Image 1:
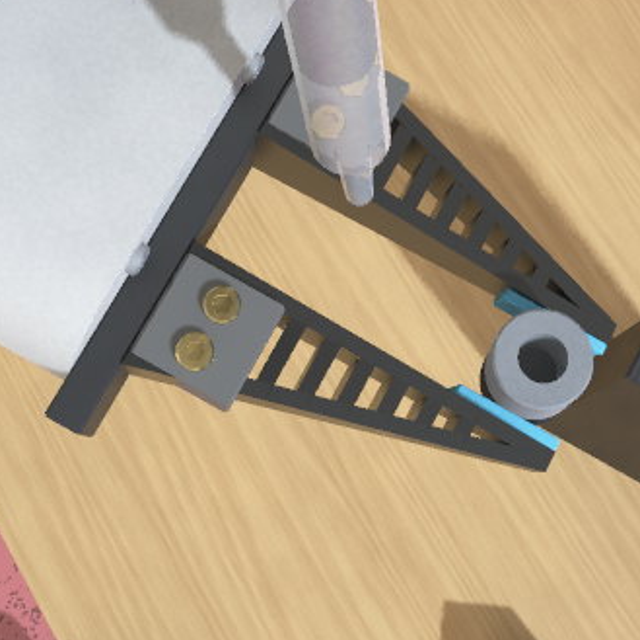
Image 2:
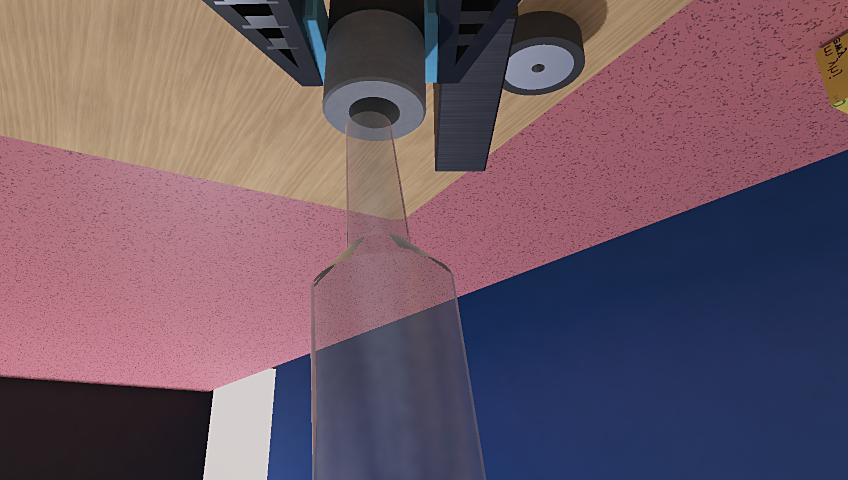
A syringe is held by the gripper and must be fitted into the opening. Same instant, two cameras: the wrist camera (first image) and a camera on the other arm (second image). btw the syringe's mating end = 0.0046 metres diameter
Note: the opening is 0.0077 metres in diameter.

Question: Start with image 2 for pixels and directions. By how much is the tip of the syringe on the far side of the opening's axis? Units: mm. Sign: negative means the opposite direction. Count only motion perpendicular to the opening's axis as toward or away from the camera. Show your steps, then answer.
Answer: Image 2: tip at (368, 127), opening at (374, 113)
Image 1: tip at (359, 193), opening at (543, 358)
Let g be the gap along the axis, d the offset away from image 2's camera, and s the offset to the right in image 2
s ≈ -0.6 mm
In image 2 it looks 1.2 mm out along the axis: 0.8 g + 0.6 d = 1.2
In image 1 it looks -32.5 mm across the axis (right is positive): 1.0 d - 0.1 s = -32.5
Solving: g = 25.9 mm, d = -32.6 mm
Answer: -32.6

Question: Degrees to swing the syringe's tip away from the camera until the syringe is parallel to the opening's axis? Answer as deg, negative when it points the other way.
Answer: -8
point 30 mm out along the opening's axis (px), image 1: (575, 317)
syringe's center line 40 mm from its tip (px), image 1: (330, 19)
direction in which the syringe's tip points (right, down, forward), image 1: [0.06, 0.40, 0.91]
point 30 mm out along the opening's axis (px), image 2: (369, 305)
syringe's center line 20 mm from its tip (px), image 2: (389, 361)
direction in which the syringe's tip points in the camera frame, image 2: [-0.11, -0.84, 0.53]
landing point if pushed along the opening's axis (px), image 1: (362, 244)

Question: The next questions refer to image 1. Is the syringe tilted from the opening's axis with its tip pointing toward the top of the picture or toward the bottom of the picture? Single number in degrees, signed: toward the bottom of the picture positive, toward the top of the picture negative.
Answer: 8

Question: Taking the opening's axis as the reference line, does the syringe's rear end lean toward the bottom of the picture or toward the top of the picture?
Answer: up

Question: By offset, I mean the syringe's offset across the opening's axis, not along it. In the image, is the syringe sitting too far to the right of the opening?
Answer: No
